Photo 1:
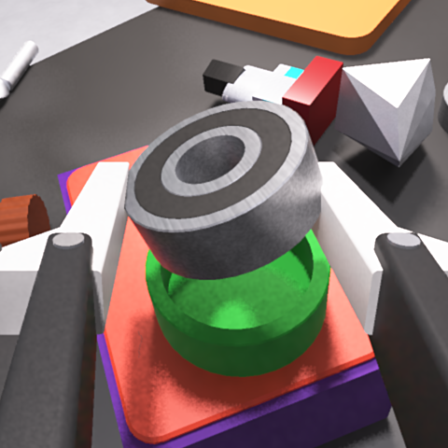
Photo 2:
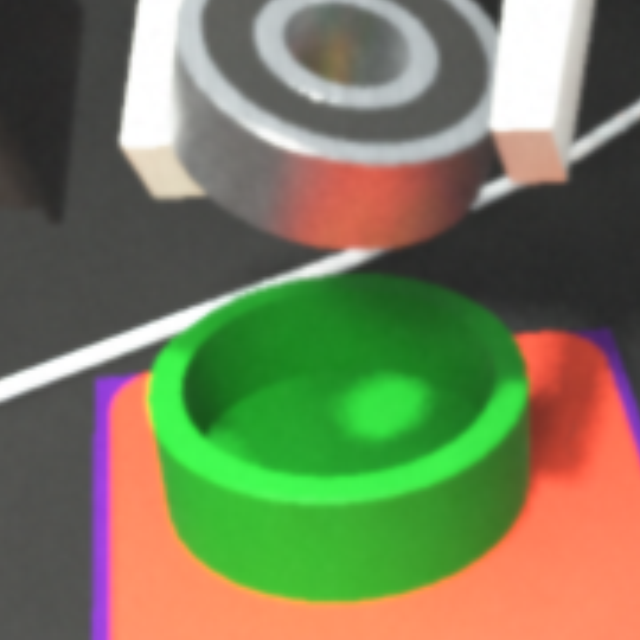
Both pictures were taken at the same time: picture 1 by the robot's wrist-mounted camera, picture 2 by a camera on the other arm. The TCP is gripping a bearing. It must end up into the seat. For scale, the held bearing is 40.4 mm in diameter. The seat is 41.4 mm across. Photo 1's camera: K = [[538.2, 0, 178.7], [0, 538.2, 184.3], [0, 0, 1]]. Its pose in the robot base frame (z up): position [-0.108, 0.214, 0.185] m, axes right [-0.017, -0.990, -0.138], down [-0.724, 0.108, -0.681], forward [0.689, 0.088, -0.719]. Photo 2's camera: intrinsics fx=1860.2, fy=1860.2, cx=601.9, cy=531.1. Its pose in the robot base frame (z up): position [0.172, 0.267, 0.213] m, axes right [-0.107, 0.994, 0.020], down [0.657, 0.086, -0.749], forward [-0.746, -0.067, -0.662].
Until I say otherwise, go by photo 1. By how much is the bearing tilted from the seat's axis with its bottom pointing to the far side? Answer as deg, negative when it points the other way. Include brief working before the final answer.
Bottom at [232, 206]
10 mm back along its center line: [216, 172]
If it were straight, that would be at [229, 175]
The difference has a component of 5.2 px to the far side
At about 3.45 px/mm, that's 5.2 / 3.45 = 1.5 mm
Its back end leans asin(1.5 / 10) = 9° that way, so its bottom points to the near side
Final answer: -9

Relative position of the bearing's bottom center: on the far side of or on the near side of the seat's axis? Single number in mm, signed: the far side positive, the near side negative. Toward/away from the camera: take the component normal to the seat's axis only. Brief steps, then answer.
Photo 1: bottom at [232, 206], seat at [235, 259]
Photo 2: bottom at [329, 132], seat at [339, 377]
Let g be the gap along the axis, d the offset away from photo 1's camera, and s the offset to the right in photo 1
s ≈ 0.7 mm
In photo 1 it looks 11.4 mm out along the axis: 0.58 g + 0.82 d = 11.4
In photo 2 it looks 30.3 mm out along the axis: 0.8 g - 0.57 d + 0.16 s = 30.3
Solving: g = 31.7 mm, d = -8.5 mm
Final answer: -8.5

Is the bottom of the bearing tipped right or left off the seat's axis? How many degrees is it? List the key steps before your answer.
Bottom at [232, 206]
10 mm back along its center line: [216, 172]
If it were straight, that would be at [229, 175]
The difference has a component of 12.8 px left
At about 4.85 px/mm, that's 12.8 / 4.85 = 2.6 mm
Its back end leans asin(2.6 / 10) = 15° that way, so its bottom points right
Final answer: Right, 15 degrees
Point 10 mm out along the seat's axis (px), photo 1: [232, 237]
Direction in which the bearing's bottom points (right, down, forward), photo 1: [0.39, 0.73, 0.56]
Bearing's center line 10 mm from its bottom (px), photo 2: [342, 70]
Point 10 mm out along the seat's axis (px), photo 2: [333, 315]
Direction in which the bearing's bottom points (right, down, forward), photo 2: [-0.26, 0.59, 0.76]
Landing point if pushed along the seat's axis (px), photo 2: [347, 340]
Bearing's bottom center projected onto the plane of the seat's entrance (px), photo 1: [240, 285]
